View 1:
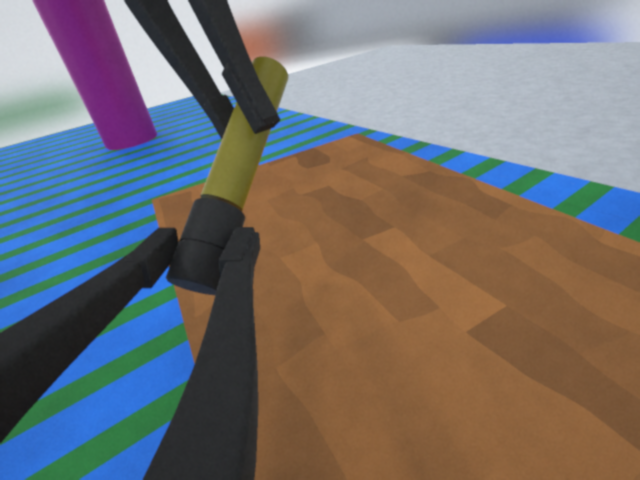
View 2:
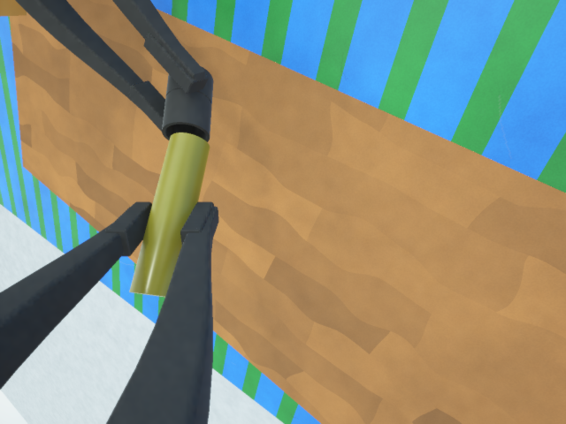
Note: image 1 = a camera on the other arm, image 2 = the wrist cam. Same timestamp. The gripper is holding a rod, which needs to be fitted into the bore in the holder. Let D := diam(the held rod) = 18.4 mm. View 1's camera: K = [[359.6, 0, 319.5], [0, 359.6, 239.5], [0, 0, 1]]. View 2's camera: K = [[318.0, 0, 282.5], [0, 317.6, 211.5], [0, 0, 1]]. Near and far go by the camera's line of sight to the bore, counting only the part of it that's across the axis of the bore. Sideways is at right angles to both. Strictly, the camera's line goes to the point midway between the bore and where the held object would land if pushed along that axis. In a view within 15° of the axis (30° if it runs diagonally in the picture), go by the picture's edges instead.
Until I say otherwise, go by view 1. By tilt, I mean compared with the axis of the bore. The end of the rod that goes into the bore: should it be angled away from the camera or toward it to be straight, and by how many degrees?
Toward the camera, 7°
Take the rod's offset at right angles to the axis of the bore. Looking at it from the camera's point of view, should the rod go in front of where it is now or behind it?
front
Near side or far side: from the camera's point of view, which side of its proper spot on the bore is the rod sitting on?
Far side
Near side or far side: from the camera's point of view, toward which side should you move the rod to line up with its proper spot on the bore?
Near side
